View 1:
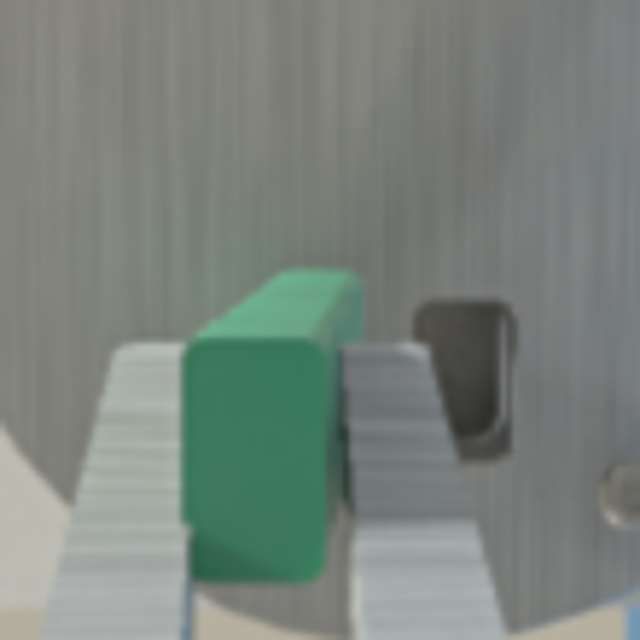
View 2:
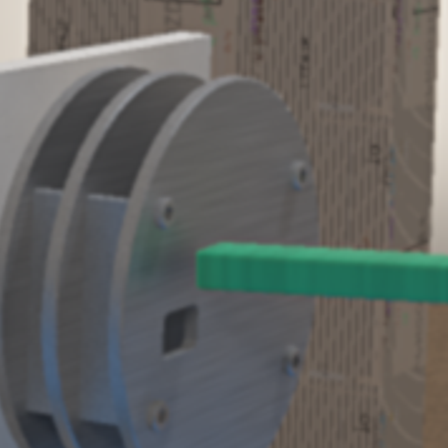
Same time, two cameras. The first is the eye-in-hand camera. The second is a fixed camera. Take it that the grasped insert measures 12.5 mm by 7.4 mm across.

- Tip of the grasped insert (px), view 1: (319, 345)
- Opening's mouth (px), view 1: (465, 382)
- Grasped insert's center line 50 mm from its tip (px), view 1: (289, 397)
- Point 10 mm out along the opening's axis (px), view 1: (474, 396)
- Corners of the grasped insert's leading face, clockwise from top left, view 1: (275, 271), (363, 271), (363, 418), (276, 418)
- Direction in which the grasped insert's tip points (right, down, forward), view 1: [0.04, 0.00, 1.00]
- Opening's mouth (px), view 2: (180, 331)
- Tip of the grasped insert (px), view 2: (210, 265)
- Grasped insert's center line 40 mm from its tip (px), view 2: (403, 276)
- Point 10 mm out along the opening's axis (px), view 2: (226, 337)
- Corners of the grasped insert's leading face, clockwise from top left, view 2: (195, 252), (223, 241), (224, 279), (196, 290)
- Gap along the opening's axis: 4 mm
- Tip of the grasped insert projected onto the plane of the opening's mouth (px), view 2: (191, 263)
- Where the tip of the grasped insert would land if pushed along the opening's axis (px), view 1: (318, 340)
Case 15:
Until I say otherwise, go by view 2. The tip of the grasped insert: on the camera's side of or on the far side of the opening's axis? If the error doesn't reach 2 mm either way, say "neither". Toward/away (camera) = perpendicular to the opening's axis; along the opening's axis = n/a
neither
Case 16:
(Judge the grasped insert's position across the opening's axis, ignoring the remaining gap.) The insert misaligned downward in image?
No
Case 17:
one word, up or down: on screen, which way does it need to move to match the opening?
down
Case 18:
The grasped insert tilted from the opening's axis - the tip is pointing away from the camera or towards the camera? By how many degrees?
Towards, 1 deg
